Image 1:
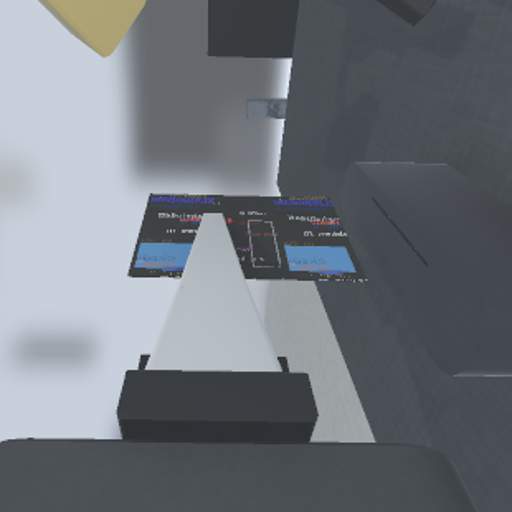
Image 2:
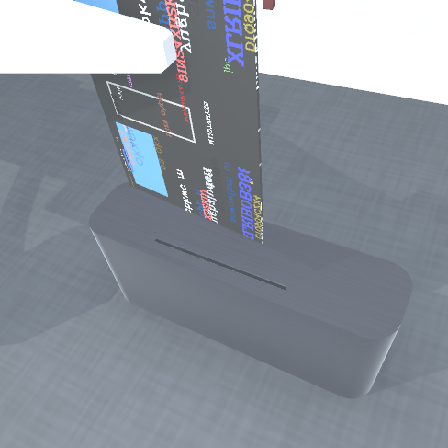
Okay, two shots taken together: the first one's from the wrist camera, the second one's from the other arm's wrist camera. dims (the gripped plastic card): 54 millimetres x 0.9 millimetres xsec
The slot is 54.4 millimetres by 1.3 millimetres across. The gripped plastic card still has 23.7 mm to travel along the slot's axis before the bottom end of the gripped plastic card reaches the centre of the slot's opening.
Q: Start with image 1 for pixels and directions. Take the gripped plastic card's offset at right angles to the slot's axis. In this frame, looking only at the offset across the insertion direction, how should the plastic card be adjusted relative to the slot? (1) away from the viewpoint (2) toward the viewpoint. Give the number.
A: 1
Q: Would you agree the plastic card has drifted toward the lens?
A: Yes
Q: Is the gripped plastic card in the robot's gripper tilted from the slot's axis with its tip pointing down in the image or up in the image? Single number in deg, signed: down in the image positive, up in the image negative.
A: 0
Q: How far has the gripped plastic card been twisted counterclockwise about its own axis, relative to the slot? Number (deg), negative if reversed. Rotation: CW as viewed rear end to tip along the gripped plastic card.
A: -6
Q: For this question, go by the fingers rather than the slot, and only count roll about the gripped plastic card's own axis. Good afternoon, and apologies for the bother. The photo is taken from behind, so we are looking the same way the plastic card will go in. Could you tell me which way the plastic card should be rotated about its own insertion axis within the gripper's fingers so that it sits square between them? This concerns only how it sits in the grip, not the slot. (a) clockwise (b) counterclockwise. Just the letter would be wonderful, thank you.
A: b
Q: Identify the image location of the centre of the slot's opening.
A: (395, 226)
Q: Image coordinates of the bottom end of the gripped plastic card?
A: (345, 233)
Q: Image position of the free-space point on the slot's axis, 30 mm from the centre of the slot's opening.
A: (326, 225)
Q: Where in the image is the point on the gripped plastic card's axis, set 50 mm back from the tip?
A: (226, 231)
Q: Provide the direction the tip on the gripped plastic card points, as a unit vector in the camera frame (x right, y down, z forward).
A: [1.00, 0.02, 0.01]
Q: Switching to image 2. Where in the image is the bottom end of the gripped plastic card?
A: (192, 211)
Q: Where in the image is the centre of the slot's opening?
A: (216, 262)
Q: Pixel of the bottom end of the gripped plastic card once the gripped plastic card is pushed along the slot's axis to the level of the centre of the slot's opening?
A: (201, 256)
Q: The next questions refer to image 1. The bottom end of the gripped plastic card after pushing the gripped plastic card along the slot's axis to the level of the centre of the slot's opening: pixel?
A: (401, 235)
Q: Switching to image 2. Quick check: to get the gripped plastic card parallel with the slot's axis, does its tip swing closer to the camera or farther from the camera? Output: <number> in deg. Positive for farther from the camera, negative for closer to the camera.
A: 0
